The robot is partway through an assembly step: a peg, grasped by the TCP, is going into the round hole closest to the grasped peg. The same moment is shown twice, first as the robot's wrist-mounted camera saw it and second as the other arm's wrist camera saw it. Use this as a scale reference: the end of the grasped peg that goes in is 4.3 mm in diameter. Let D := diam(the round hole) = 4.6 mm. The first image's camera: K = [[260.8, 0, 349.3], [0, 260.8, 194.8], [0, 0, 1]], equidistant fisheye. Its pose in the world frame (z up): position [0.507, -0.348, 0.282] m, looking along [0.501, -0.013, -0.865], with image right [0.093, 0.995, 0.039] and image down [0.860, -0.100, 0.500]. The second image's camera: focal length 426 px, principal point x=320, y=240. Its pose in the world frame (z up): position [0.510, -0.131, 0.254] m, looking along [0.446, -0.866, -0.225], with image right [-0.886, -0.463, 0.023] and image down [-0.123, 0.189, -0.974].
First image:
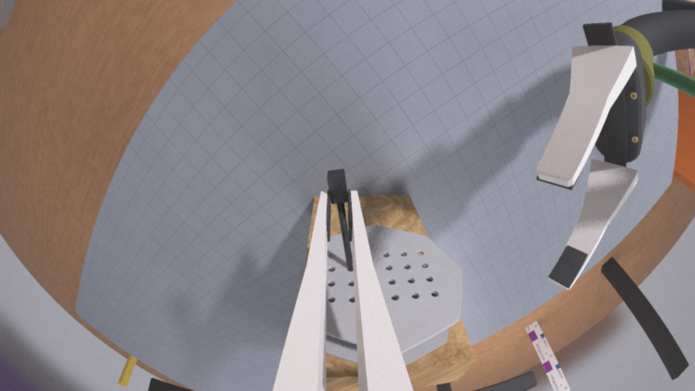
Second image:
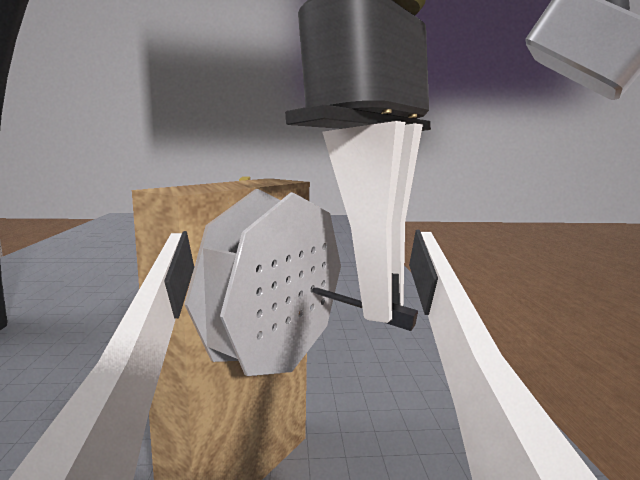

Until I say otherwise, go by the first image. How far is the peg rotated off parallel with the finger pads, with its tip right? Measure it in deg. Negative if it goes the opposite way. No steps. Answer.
8
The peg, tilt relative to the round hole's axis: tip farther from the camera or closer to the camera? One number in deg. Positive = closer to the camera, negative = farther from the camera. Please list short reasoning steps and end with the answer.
Tip at x=350, y=267
50 mm back along its center line: x=339, y=197
If it were straight, that would be at x=352, y=201
The difference has a component of 4.8 px farther from the camera
At about 0.95 px/mm, that's 4.8 / 0.95 = 5.1 mm
Its rear end leans asin(5.1 / 50) = 6° that way, so its tip points closer to the camera
Final answer: 6
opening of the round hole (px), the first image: x=350, y=268
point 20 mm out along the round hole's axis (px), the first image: x=351, y=245
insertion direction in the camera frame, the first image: [-0.01, 0.87, 0.50]
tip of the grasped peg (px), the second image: x=313, y=289
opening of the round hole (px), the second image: x=312, y=288
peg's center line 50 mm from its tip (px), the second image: x=389, y=313
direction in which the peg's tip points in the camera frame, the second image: [-0.89, -0.22, 0.40]
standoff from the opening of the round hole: 0.4 mm
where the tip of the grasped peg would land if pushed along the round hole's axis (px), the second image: x=312, y=289
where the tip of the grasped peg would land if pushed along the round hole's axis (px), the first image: x=350, y=268
